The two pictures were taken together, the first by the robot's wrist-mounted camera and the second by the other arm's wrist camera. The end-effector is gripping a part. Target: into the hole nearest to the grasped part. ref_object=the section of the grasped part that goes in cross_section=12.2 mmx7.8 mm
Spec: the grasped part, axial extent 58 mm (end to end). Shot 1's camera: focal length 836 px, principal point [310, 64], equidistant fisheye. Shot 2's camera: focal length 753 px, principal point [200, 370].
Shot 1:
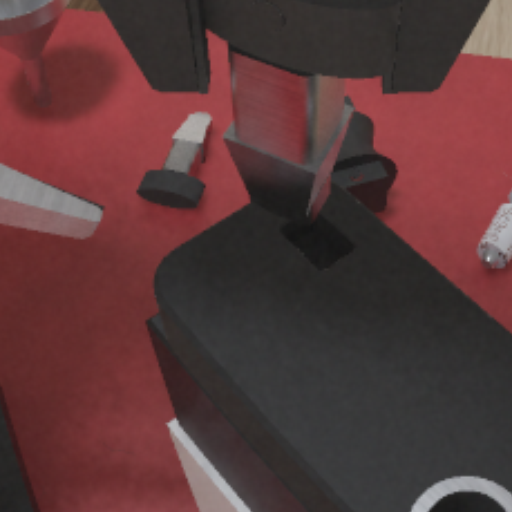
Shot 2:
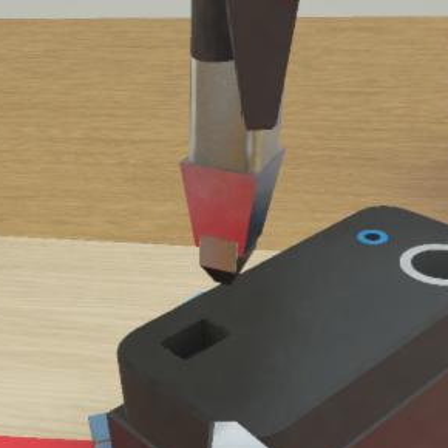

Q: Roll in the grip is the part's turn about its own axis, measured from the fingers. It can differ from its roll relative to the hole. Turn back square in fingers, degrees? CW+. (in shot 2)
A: -25°

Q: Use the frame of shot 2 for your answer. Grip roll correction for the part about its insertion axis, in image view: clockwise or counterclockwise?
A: counterclockwise

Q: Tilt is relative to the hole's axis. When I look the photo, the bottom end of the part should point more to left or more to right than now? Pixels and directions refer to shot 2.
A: right

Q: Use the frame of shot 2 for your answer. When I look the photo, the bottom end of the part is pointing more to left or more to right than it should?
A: left

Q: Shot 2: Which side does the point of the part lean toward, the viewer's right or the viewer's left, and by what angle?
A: The viewer's left, 5°

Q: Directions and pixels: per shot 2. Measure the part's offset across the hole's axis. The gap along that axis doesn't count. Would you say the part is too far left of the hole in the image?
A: No

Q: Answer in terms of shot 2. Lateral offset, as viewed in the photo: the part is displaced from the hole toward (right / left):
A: Right

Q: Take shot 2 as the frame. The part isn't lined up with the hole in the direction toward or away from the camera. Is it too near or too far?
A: Too near

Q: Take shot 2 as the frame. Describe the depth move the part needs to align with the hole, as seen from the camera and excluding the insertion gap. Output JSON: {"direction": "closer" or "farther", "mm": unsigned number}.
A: {"direction": "farther", "mm": 4.9}

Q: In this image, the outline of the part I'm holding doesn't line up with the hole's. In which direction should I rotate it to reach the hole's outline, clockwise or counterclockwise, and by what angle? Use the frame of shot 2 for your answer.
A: Clockwise, 25°.

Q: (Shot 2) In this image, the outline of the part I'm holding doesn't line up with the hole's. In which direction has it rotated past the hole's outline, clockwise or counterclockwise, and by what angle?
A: Counterclockwise, 25°.

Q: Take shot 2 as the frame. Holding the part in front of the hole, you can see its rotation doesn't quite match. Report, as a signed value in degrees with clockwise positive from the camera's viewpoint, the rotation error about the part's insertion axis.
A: -25 degrees
